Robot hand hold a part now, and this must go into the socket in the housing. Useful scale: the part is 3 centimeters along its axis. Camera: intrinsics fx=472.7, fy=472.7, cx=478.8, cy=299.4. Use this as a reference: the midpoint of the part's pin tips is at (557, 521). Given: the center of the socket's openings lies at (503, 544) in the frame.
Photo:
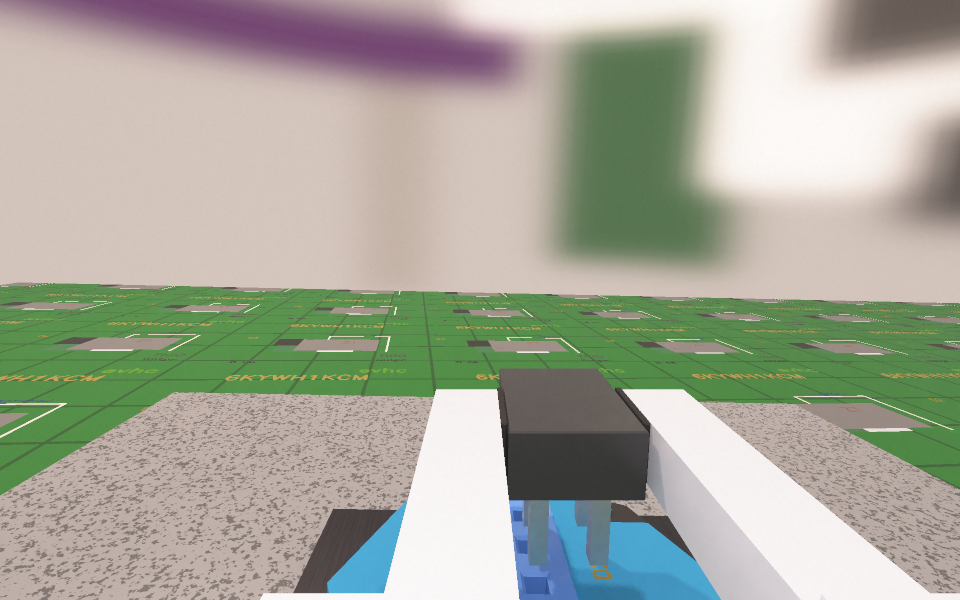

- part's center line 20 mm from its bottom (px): (559, 438)
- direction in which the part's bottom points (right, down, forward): [0.00, 0.99, 0.16]
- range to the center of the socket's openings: 12.5 cm
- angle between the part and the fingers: 90.0°
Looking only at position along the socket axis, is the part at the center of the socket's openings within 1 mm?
no
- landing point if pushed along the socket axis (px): (555, 553)
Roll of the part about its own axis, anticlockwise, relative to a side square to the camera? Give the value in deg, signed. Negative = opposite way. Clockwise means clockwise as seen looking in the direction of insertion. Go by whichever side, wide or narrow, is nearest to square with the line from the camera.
10.3
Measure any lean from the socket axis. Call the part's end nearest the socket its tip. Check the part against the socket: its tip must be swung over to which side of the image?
Left
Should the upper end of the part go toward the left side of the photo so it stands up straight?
No
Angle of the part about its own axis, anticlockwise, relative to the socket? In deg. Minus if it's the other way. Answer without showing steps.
-1.5
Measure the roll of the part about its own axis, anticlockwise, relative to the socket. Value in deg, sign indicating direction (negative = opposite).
-1.5
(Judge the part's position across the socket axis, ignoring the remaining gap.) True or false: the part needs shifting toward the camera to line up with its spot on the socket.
False
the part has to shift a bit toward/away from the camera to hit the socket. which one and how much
away, 1 mm
